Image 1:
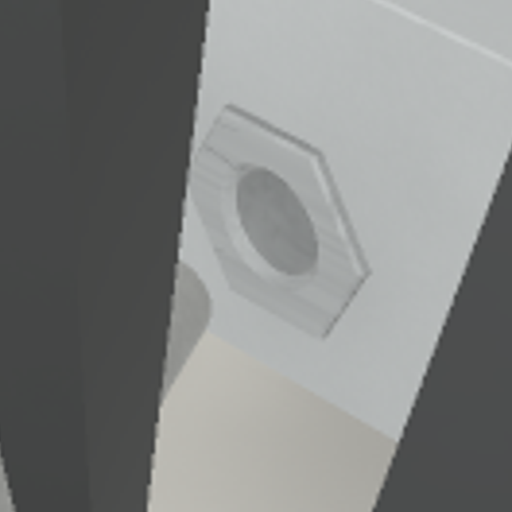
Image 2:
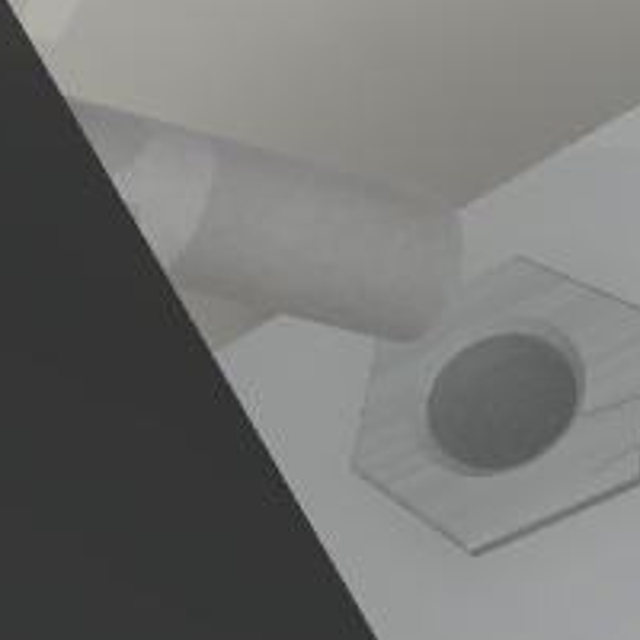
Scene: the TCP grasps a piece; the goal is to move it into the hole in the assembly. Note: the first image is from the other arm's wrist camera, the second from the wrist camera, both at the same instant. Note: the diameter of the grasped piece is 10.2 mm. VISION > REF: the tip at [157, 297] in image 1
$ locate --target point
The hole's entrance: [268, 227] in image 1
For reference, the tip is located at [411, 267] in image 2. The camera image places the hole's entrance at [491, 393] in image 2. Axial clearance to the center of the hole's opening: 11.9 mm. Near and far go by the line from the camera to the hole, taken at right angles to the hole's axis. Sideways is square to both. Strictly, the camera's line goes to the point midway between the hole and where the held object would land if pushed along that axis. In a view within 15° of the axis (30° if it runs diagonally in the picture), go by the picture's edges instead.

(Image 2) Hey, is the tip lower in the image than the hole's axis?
no

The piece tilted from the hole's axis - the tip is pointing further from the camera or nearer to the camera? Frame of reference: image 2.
nearer

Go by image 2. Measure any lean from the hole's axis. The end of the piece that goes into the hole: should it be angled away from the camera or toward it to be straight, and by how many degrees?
Away from the camera, 9°

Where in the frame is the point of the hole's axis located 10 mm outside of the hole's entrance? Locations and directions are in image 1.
[187, 275]

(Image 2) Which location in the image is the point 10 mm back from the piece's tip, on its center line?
[273, 231]

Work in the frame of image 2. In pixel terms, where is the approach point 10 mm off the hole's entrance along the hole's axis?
[410, 322]

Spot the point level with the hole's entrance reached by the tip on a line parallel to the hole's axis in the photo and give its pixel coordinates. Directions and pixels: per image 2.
[506, 352]

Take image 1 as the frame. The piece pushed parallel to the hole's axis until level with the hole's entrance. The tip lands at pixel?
[253, 240]
